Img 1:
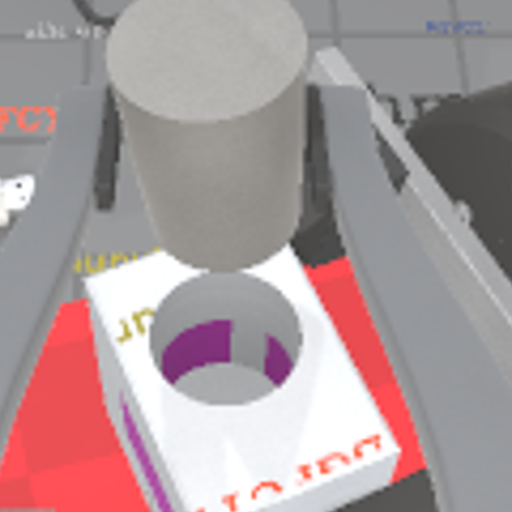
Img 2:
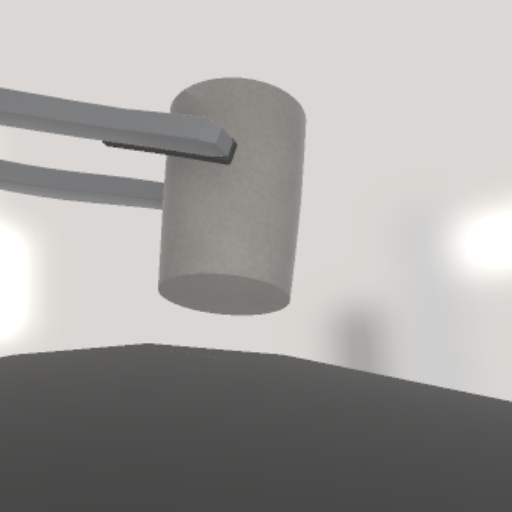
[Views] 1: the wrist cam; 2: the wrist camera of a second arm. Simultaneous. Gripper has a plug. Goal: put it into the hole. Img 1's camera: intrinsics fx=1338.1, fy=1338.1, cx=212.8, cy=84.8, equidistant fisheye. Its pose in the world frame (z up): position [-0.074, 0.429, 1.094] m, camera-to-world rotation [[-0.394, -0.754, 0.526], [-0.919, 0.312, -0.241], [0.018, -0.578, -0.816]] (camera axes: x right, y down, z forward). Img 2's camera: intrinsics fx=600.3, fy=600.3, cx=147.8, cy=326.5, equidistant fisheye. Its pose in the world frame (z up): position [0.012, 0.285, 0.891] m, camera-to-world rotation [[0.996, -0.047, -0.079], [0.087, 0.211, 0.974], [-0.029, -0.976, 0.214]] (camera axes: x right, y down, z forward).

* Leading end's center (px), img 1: (225, 210)
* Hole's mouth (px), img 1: (225, 336)
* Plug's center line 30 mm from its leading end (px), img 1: (209, 78)
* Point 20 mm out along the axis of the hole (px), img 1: (226, 277)
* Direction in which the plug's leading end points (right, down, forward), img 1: [0.08, 0.67, 0.74]
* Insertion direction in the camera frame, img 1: [0.00, 0.61, 0.79]
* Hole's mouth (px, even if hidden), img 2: (183, 459)
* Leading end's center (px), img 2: (223, 296)
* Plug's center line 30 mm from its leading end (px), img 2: (235, 146)
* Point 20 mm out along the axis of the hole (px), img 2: (184, 343)
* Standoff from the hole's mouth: 27.6 mm
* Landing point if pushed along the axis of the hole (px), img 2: (223, 459)
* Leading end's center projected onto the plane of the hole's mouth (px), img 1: (224, 298)

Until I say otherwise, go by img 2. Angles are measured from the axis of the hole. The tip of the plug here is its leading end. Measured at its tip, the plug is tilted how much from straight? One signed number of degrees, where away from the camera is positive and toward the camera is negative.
-2°

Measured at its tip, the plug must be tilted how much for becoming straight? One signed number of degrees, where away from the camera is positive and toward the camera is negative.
+2°

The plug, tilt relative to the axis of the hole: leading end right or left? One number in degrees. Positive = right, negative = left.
-6

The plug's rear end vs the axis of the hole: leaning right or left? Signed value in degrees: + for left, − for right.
-6

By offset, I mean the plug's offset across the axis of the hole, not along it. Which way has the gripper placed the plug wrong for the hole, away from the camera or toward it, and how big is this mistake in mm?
Toward the camera, 2.7 mm.

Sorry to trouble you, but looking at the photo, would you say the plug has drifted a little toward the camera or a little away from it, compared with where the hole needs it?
toward

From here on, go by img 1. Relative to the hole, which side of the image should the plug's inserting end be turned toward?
Left
